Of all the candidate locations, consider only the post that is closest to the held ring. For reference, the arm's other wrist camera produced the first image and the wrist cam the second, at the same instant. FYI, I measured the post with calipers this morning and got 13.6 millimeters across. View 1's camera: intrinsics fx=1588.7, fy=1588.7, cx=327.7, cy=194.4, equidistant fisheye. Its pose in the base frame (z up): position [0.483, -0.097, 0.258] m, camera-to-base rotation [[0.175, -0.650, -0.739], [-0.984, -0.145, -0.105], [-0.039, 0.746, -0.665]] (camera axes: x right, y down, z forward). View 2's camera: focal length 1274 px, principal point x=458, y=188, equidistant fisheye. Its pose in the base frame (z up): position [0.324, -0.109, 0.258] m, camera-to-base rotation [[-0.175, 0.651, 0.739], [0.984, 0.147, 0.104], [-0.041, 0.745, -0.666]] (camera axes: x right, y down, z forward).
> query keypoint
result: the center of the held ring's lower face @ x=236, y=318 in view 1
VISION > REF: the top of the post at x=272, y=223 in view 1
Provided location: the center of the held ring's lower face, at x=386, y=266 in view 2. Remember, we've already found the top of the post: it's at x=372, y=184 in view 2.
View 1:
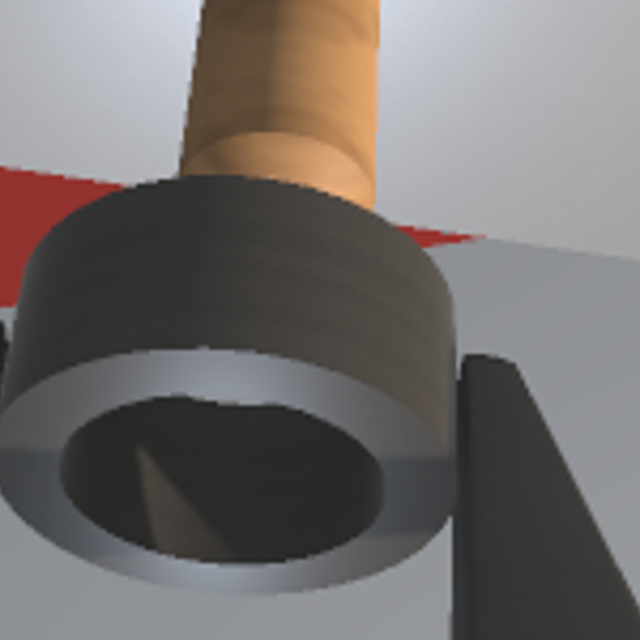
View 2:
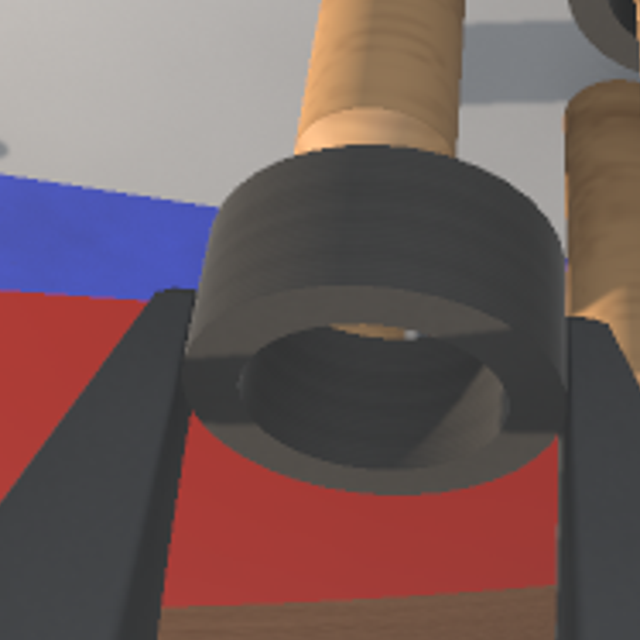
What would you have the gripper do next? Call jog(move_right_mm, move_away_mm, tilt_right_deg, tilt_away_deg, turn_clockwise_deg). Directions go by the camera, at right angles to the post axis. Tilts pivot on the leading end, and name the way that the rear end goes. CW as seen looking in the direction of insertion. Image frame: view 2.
jog(-1.8, 0.0, 0, 0, 0)
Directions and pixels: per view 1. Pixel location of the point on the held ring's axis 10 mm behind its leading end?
x=225, y=451
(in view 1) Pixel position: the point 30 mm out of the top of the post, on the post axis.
x=240, y=629
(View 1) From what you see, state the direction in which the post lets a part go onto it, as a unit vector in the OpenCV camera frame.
[0.04, -0.75, 0.67]
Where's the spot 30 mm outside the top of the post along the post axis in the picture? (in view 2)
x=336, y=515
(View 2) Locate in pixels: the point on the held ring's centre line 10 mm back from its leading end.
x=375, y=374
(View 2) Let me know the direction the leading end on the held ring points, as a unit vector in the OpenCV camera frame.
[0.04, -0.74, 0.67]
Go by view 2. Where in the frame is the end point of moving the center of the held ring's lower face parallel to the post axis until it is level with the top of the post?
x=394, y=186
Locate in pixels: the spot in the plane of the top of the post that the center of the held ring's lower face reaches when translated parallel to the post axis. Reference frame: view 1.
x=246, y=220
